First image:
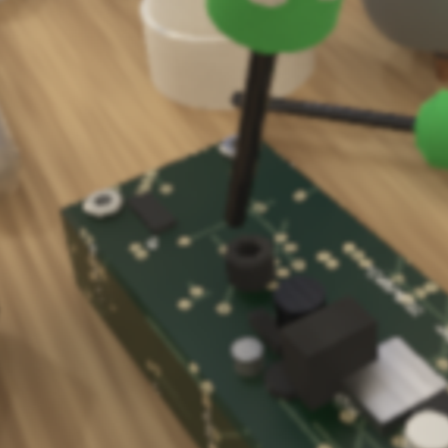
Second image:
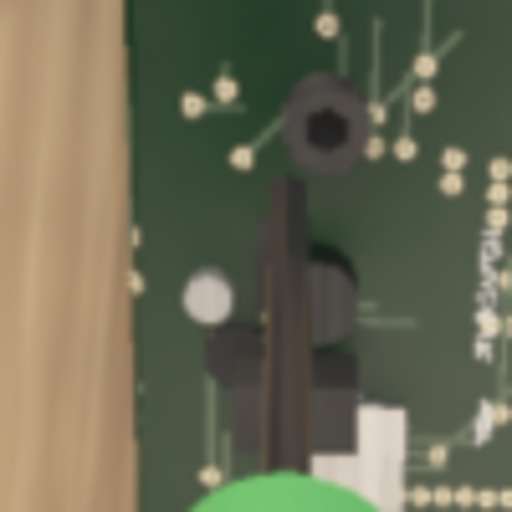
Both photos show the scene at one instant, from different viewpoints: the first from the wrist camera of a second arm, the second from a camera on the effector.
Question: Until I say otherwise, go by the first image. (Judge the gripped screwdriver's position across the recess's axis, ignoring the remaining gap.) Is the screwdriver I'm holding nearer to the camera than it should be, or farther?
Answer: It's nearer than it should be.
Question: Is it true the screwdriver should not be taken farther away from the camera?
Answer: No
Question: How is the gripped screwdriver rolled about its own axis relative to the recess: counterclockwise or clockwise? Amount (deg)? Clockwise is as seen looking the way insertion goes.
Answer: Can't tell exactly from this view: probably between 3 degrees counterclockwise and 33 degrees counterclockwise. A closer look or another angle would help.
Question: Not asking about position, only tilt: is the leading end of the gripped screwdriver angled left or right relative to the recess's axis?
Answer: left
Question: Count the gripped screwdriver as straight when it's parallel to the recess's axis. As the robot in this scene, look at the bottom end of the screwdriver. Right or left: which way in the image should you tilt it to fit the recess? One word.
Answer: right
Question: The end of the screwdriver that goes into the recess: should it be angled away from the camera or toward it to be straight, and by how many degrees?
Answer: Toward the camera, 18°
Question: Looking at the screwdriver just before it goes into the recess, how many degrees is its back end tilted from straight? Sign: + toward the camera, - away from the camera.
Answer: +18°
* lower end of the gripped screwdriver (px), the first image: [235, 220]
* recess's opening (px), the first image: [248, 248]
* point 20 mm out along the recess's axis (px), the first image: [235, 125]
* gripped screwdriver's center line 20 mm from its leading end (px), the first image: [252, 121]
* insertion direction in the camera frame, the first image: [0.12, 0.83, 0.55]
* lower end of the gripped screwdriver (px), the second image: [288, 190]
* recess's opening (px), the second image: [327, 131]
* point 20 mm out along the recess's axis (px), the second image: [331, 196]
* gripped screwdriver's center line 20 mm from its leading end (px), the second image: [288, 363]
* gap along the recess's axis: 0.008 m
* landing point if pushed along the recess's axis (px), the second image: [289, 164]
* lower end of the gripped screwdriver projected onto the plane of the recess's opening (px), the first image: [240, 267]
